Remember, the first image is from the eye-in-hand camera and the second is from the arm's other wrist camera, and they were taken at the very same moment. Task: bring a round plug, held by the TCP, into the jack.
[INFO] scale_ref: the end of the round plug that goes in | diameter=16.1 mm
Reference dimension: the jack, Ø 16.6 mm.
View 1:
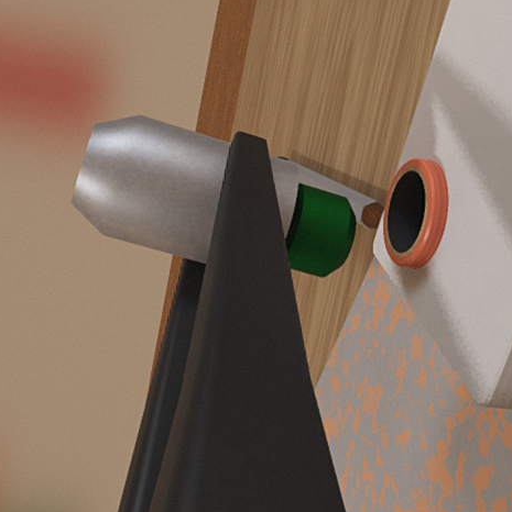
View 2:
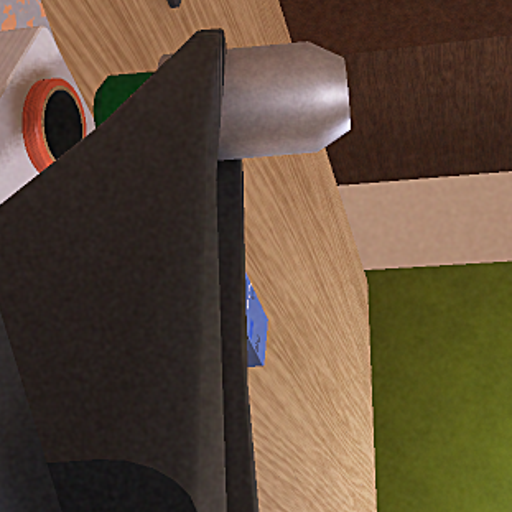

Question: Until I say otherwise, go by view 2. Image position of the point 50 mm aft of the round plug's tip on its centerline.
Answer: [343, 94]
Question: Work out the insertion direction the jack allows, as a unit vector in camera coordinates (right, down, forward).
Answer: [-0.98, 0.11, 0.18]
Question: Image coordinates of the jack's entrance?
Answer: [63, 126]
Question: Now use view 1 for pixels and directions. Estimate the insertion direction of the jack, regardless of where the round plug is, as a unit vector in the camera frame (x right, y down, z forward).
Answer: [0.95, 0.15, 0.27]
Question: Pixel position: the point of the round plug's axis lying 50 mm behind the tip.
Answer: [86, 164]
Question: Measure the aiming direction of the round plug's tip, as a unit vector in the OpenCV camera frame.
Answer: [0.93, 0.28, 0.22]
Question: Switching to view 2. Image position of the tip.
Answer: [102, 115]
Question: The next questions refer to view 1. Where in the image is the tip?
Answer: [344, 240]
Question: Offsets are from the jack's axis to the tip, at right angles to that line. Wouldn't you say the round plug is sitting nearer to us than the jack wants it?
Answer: Yes
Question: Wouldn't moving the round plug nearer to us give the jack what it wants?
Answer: No
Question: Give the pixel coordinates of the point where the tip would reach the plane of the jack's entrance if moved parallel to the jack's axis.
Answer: [404, 249]
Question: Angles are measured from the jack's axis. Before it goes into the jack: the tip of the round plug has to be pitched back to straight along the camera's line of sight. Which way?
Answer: Away from the lens
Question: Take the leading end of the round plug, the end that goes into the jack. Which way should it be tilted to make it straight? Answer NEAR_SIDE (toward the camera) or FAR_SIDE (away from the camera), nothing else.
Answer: FAR_SIDE
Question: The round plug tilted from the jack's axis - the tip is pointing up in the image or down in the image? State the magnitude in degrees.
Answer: Down, 8°
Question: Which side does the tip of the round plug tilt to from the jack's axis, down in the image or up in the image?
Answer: Down
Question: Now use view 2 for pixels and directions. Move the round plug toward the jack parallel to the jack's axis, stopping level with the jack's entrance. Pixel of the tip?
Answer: [45, 121]
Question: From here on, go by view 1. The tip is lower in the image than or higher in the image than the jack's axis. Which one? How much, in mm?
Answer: Lower, 7.3 mm
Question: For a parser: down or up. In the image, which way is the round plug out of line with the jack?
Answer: down
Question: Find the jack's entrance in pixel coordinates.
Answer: [405, 211]
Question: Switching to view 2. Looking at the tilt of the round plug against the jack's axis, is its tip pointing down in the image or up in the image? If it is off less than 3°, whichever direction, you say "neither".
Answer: neither
